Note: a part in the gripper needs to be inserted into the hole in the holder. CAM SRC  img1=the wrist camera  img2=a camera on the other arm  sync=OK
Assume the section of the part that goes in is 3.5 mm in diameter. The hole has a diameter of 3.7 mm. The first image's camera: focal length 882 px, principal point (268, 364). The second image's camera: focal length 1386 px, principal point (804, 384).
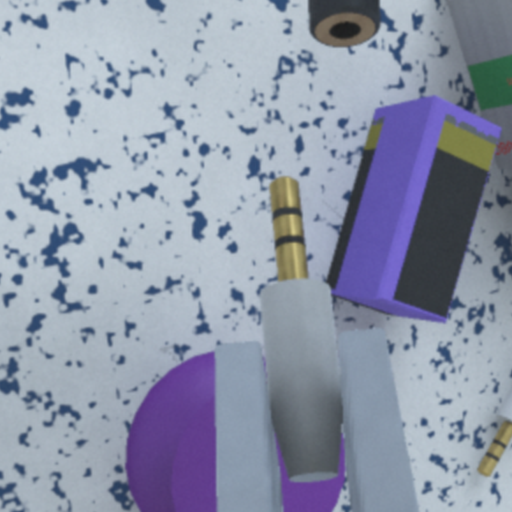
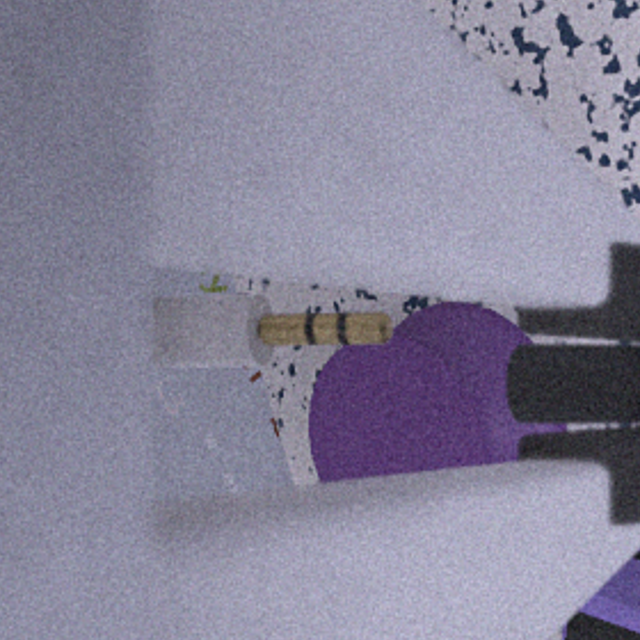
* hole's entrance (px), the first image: (345, 30)
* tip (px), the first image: (283, 181)
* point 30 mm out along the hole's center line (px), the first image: (357, 281)
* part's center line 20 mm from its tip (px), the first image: (300, 343)
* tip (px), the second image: (389, 327)
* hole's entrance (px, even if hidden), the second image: (518, 383)
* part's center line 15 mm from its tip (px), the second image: (252, 330)
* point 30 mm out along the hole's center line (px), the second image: (247, 383)
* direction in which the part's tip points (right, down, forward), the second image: [1.00, -0.02, 0.00]
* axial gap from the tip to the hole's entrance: 16.7 mm
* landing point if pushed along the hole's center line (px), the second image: (536, 326)
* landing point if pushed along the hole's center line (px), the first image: (279, 49)
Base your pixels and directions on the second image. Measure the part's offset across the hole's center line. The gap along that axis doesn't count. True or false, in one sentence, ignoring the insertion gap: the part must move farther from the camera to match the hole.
False, it must not move farther from the camera.
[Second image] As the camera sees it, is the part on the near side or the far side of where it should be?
the far side
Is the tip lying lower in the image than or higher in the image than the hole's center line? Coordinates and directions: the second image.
higher
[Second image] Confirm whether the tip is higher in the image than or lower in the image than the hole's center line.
higher
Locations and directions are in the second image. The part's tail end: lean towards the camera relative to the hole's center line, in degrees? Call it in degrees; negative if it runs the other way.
8
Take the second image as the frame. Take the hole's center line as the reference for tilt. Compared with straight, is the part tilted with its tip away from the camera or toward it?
It's tilted with its tip away from the camera.
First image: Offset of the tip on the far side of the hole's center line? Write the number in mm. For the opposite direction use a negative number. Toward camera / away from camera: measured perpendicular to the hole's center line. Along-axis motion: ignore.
3.3
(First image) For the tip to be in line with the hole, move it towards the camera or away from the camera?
towards
